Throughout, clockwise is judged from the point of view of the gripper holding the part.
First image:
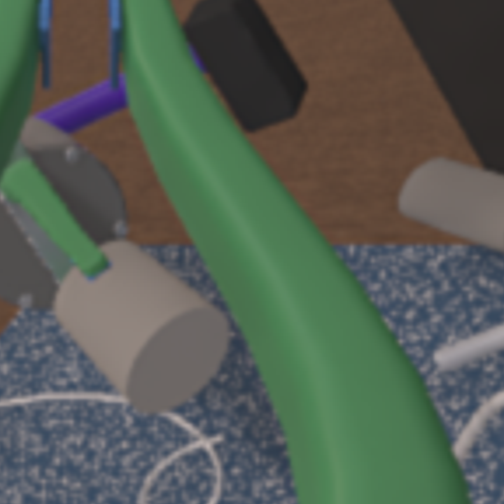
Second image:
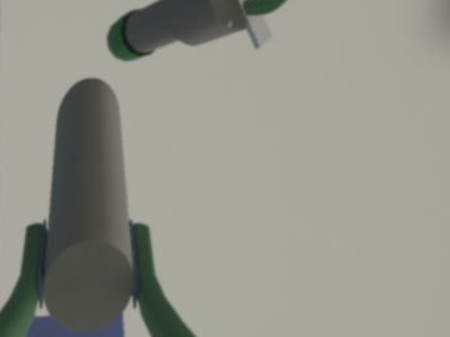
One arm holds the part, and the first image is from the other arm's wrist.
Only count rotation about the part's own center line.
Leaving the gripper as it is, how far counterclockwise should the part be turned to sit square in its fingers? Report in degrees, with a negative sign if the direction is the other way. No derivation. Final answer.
+6.3
